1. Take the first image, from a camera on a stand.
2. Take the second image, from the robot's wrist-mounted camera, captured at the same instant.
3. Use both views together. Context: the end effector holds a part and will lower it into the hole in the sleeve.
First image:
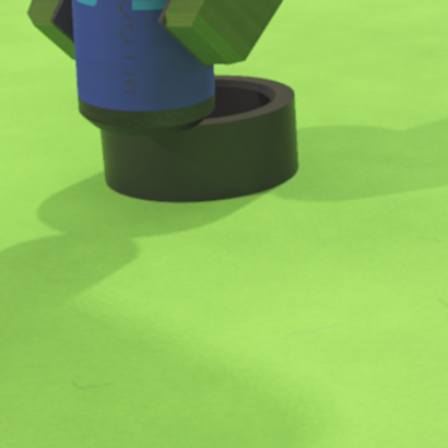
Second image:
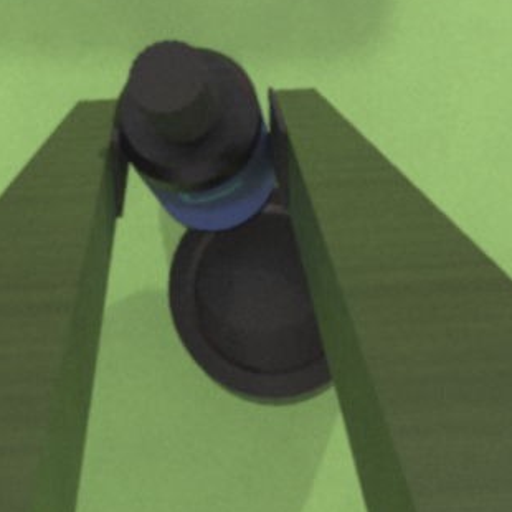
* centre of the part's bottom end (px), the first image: [147, 117]
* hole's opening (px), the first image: [196, 98]
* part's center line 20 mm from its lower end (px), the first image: [143, 5]
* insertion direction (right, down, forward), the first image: [0.05, 0.93, 0.36]
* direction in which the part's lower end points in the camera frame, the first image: [-0.01, 0.92, 0.39]
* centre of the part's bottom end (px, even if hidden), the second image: [216, 175]
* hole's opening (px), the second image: [269, 285]
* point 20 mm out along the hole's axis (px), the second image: [264, 258]
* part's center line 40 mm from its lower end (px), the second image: [174, 90]
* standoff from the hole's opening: 2.4 mm
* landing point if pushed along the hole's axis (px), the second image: [218, 179]
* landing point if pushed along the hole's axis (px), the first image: [148, 131]
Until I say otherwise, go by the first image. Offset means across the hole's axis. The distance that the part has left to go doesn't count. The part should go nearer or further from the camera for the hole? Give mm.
Further, 20.2 mm.
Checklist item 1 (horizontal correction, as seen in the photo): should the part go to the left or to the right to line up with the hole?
Right
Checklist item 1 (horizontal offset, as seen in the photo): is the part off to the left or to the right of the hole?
Left
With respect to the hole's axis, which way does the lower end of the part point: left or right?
left
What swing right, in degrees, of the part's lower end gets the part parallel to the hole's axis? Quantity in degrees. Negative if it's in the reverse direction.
3
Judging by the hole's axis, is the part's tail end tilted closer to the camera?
yes
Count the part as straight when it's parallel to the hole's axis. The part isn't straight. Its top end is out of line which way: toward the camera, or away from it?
toward
